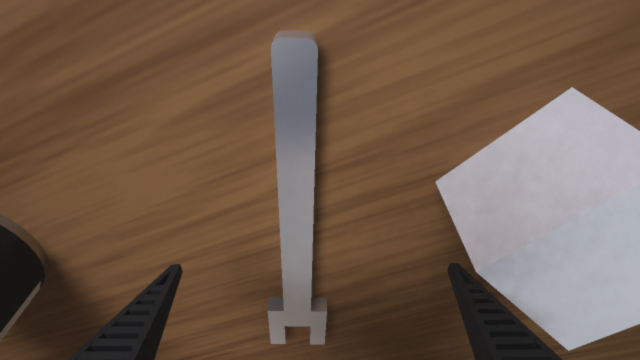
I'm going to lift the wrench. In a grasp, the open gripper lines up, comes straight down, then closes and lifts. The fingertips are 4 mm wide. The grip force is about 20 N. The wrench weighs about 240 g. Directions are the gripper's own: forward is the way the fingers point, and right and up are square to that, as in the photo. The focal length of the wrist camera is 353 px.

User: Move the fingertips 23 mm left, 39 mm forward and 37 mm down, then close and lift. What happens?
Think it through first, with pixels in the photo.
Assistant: Open fingertips: (177, 255) and (366, 255)
Their height above the table: 6 mm
Way in: clear.
The fingers overlap it by 3 mm from their tips.
Width at the pads: 15 mm
Once gripped, the pads press on it head-on.
Weight: about 240 g
Center of mass: (297, 246), 6 mm horizontally from the middle of where it's gripped
The pads can hold that.
Answer: It's held firmly, and lifts cleanly.

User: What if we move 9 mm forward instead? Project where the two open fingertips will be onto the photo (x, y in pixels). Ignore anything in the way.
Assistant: (189, 248) and (441, 247)

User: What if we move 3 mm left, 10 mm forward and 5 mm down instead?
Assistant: (184, 257) and (429, 256)
